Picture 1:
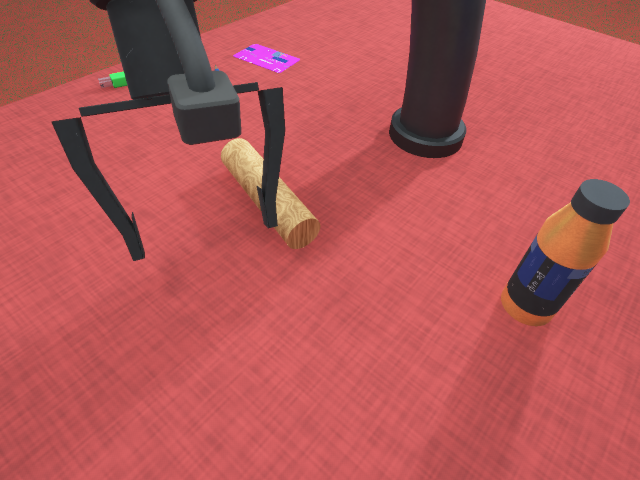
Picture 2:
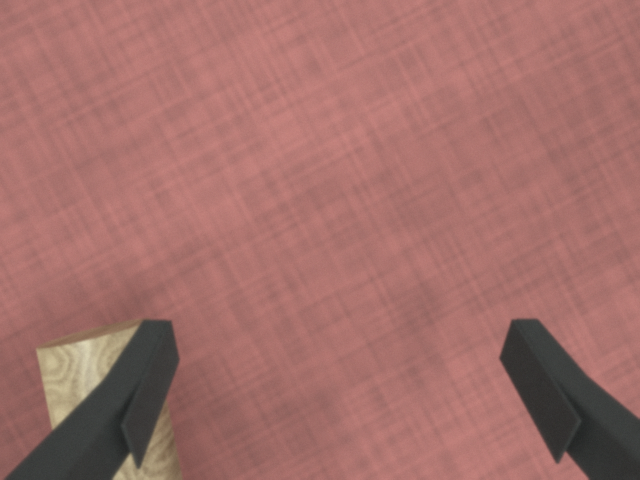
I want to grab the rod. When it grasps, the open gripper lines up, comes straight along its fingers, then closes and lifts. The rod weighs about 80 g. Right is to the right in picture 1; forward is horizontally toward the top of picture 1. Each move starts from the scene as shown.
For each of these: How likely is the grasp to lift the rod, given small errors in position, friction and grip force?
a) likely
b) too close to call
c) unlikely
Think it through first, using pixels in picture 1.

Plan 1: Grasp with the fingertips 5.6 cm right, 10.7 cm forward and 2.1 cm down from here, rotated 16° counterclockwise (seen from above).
Open fingertips: (244, 195) and (323, 161)
Their height above the table: 2.2 cm
Way in: clear.
The fingers overlap it by 2.0 cm from their tips.
Width at the pads: 3.5 cm
Once gripped, the pads press on it about 10° from head-on.
Weight: about 80 g
Center of mass: (267, 190)
The pads can hold that.
Answer: a

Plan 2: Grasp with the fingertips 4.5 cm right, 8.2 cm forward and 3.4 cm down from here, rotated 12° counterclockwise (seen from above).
Open fingertips: (228, 221) and (313, 187)
Their height above the table: 0.8 cm
Way in: clear.
The fingers overlap it by 3.5 cm from their tips.
Width at the pads: 3.5 cm
Once gripped, the pads press on it head-on.
Weight: about 80 g
Center of mass: (267, 190)
The pads can hold that.
Answer: a

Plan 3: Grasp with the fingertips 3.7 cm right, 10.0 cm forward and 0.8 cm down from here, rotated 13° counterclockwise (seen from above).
Open fingertips: (220, 187) and (307, 154)
Their height above the table: 3.5 cm
Way in: clear.
The fingers overlap it by 0.5 cm from their tips.
They meet a corner or a slope.
That's too steep for friction to hold.
Answer: c
